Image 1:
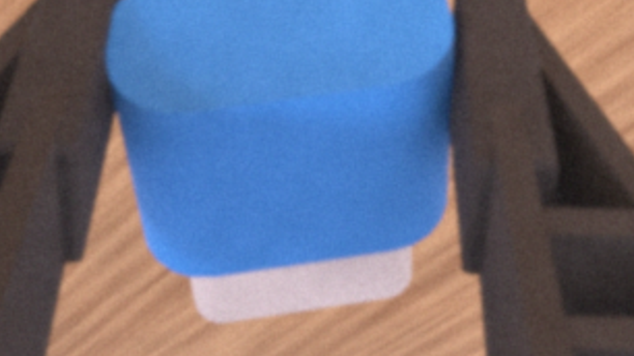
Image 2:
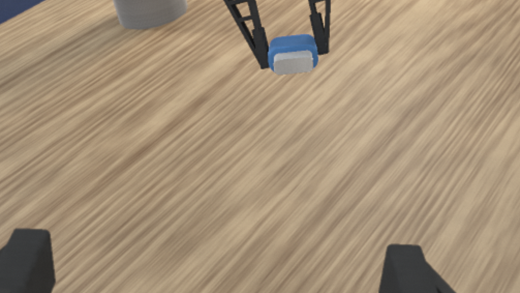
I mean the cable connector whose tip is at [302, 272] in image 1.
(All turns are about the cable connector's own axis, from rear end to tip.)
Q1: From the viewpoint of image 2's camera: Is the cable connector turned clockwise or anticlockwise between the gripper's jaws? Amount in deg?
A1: 8.8° clockwise

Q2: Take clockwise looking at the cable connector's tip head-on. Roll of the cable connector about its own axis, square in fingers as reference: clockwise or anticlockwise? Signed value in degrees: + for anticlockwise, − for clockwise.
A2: -8.8

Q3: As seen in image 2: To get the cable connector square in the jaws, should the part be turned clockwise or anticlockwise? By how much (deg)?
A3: 8.8° anticlockwise

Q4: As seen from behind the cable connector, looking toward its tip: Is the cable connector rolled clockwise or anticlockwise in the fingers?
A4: Anticlockwise
